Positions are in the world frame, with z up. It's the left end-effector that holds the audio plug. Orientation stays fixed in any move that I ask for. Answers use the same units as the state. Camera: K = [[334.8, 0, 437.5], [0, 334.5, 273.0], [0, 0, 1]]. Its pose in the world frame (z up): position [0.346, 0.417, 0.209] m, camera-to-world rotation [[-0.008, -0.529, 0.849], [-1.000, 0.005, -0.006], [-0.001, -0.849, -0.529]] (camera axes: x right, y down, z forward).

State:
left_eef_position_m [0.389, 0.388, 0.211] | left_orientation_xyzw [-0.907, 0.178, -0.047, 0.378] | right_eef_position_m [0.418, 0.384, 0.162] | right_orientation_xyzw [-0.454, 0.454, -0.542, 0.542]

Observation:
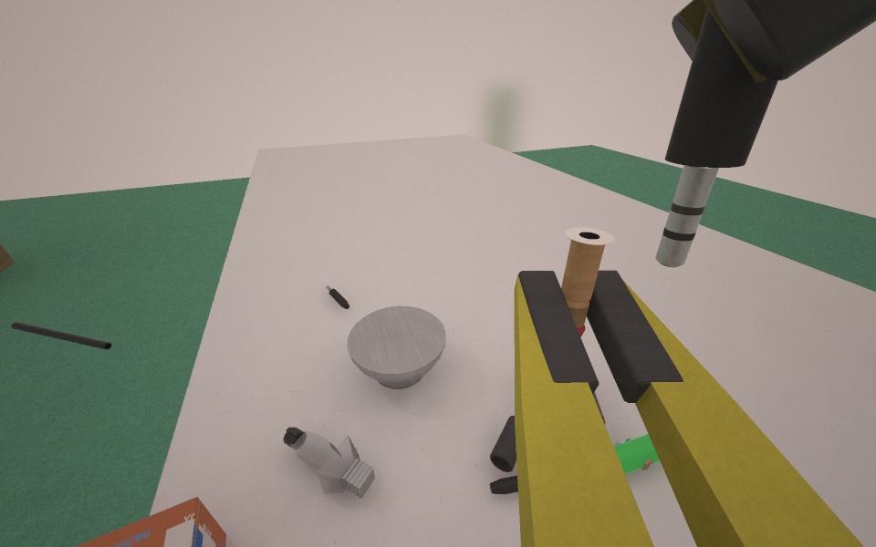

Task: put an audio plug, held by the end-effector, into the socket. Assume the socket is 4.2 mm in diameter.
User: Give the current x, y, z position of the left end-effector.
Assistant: [0.389, 0.388, 0.211]
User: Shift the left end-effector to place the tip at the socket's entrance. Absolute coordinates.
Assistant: [0.414, 0.388, 0.204]
